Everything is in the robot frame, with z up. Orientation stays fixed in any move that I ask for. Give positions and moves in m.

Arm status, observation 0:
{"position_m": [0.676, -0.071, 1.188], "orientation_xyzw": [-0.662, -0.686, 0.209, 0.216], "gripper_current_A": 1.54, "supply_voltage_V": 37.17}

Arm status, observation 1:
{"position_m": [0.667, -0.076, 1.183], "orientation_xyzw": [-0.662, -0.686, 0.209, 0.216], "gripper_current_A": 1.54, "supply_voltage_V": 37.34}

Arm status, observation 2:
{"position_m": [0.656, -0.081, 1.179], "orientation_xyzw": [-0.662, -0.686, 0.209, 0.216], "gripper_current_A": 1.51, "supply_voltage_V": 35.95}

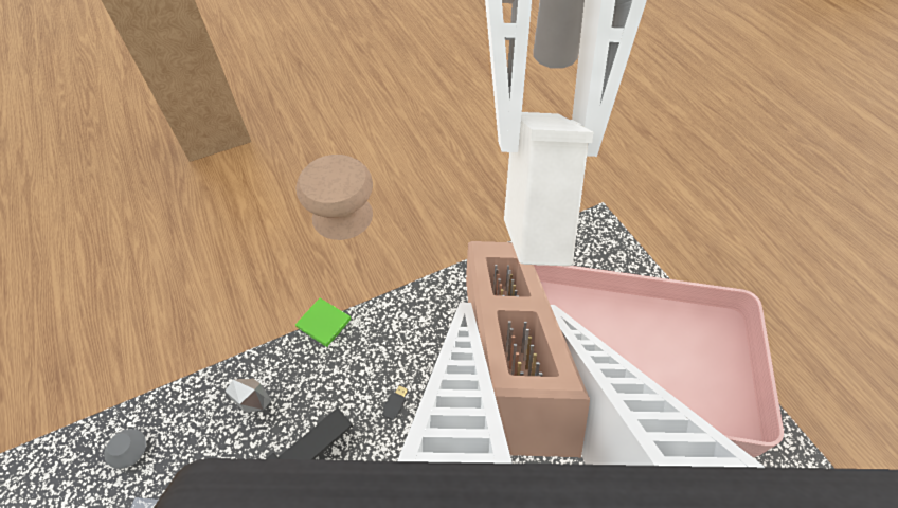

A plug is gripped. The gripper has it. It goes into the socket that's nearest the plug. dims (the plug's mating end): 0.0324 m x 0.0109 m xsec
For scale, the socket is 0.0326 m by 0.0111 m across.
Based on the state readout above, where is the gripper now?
[0.656, -0.081, 1.179]
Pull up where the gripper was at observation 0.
[0.676, -0.071, 1.188]
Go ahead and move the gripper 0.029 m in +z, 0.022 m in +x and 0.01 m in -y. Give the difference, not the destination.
[0.022, -0.010, 0.029]
